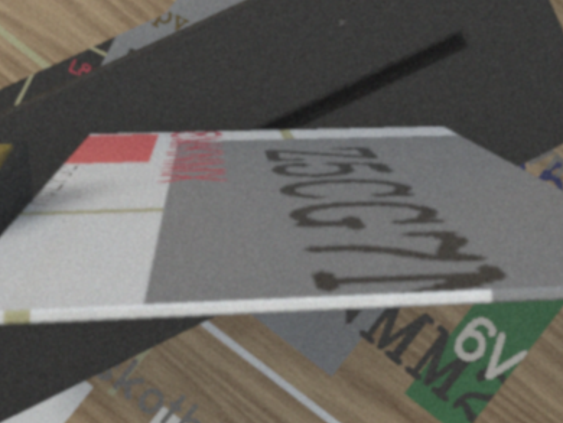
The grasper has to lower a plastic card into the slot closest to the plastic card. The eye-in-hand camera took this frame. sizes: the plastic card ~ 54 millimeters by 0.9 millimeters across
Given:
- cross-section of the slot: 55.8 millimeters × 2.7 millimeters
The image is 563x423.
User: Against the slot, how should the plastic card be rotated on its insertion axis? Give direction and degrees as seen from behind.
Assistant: Anticlockwise 24°
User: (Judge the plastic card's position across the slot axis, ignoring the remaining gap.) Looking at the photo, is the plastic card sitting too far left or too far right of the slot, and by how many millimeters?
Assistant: Too far left, 7.0 mm
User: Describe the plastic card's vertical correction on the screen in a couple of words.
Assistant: Move it up
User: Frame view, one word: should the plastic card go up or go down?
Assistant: up
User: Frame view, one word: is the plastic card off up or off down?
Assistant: down
